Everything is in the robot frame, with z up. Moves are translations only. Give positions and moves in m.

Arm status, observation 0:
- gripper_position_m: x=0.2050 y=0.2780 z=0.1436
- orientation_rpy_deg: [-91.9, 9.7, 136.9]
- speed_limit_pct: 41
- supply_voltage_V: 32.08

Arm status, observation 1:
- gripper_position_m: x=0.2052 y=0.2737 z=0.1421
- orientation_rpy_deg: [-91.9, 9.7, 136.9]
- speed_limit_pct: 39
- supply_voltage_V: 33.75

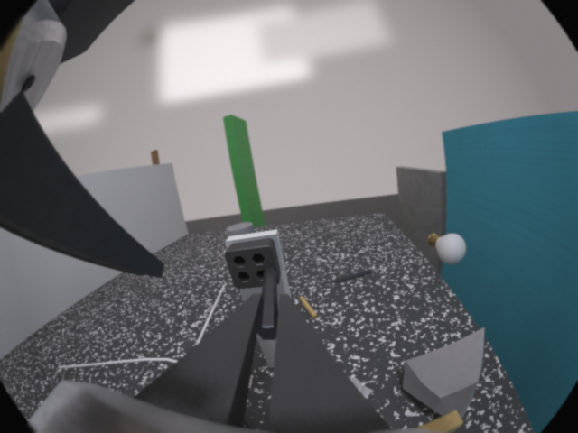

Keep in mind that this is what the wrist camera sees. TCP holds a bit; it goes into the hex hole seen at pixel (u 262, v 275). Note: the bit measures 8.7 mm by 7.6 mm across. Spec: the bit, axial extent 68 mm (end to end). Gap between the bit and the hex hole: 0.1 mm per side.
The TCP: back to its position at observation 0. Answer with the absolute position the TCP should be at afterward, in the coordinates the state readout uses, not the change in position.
x=0.2050 y=0.2780 z=0.1436
